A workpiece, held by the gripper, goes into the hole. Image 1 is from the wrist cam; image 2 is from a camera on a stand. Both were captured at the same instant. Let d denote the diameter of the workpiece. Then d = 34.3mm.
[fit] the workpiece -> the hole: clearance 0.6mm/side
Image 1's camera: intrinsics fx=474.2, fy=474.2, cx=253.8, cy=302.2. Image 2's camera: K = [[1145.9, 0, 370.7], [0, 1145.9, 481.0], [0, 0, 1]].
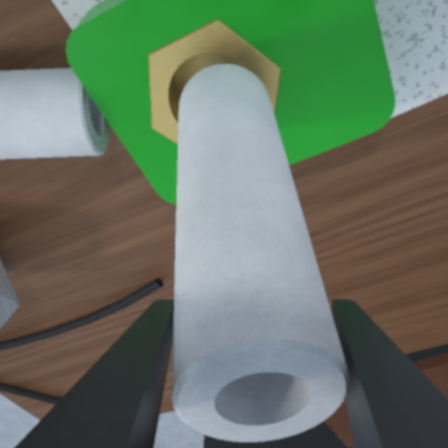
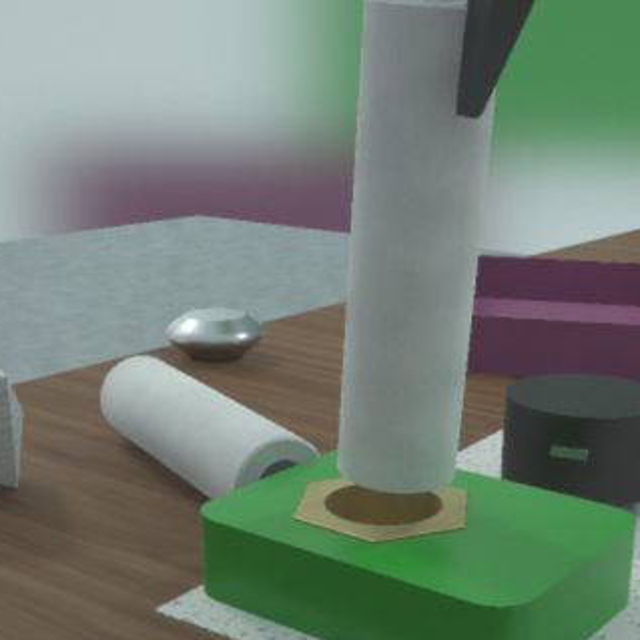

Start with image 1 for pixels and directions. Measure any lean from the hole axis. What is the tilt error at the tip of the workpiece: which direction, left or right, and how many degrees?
Left, 5°
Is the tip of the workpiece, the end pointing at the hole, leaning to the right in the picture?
No
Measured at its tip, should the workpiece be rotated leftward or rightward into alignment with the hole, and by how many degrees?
Rightward, 5°
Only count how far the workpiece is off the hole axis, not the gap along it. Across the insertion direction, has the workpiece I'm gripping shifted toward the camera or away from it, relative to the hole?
It has shifted toward the camera.
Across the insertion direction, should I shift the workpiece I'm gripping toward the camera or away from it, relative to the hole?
I should shift it away from the camera.
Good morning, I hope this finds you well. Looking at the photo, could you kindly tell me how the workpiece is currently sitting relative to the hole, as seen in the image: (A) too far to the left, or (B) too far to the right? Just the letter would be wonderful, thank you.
B
